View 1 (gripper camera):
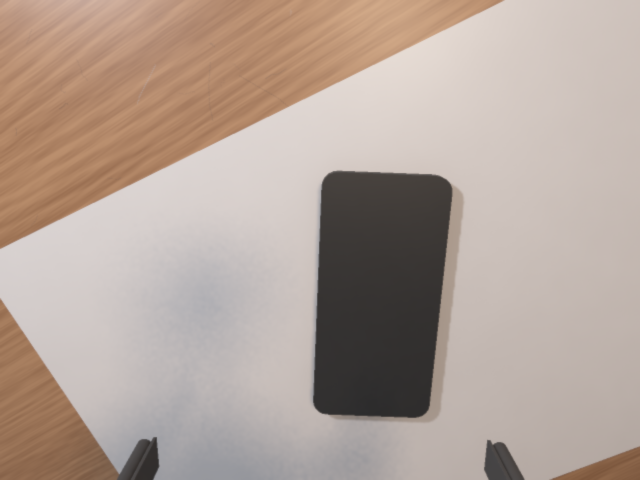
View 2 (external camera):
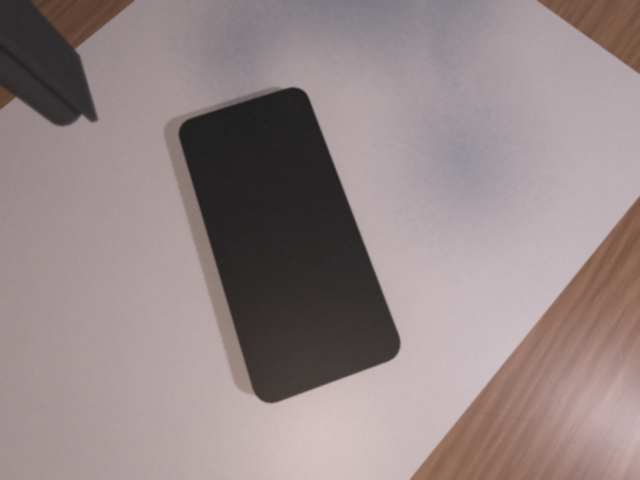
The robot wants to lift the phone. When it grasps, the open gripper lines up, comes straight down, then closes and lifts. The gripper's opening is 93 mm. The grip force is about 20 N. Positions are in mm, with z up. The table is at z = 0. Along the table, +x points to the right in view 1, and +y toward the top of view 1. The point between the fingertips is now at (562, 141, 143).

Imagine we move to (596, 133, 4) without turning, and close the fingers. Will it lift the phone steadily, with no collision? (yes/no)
yes

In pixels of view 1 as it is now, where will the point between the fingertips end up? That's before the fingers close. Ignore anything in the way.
(382, 299)

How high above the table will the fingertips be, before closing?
4 mm

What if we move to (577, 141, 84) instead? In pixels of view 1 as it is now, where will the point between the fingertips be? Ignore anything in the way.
(359, 354)

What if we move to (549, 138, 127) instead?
(280, 427)
